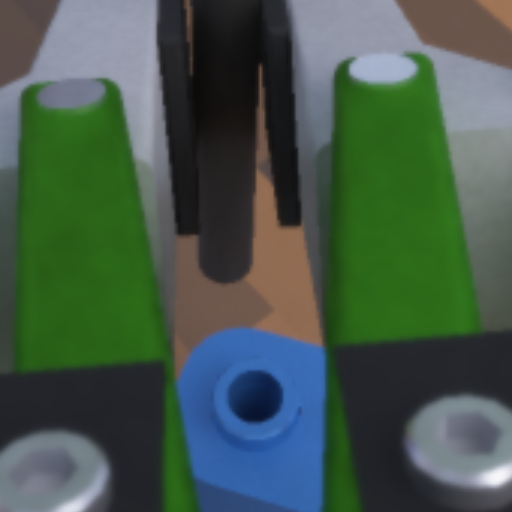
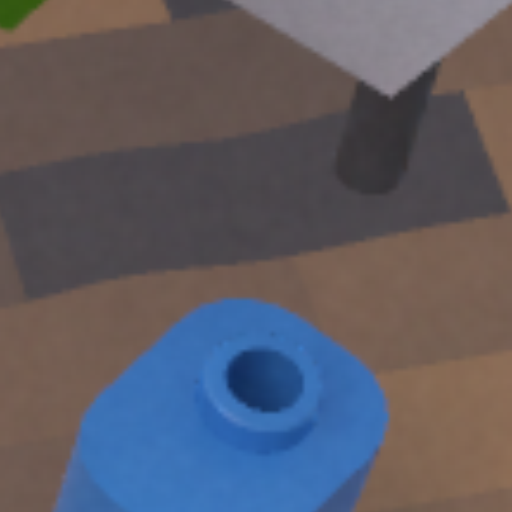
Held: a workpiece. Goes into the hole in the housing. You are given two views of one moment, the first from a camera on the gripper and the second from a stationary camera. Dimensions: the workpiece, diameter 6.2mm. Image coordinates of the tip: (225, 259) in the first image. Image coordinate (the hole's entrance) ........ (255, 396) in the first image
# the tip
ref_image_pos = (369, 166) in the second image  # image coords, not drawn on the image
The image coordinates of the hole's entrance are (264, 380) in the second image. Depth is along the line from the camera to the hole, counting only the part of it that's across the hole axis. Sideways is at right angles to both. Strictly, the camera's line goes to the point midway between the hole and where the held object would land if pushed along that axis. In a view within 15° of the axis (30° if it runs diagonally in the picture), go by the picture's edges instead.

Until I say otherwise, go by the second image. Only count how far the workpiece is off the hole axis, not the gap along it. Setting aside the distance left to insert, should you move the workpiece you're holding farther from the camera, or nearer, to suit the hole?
Nearer
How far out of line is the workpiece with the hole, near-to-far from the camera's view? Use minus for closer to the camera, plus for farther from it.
+3 mm
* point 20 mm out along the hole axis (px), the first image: (253, 315)
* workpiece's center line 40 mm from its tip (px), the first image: (226, 27)
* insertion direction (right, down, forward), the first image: [0.01, 0.69, 0.72]
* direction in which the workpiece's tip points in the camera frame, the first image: [-0.02, 0.67, 0.75]
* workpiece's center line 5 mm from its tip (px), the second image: (380, 130)
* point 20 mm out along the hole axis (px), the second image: (314, 247)
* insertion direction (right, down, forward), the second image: [-0.04, 0.52, 0.86]
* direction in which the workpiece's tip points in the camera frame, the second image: [0.01, 0.51, 0.86]
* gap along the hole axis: 29 mm
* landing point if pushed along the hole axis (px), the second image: (294, 364)
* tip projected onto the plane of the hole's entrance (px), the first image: (231, 382)
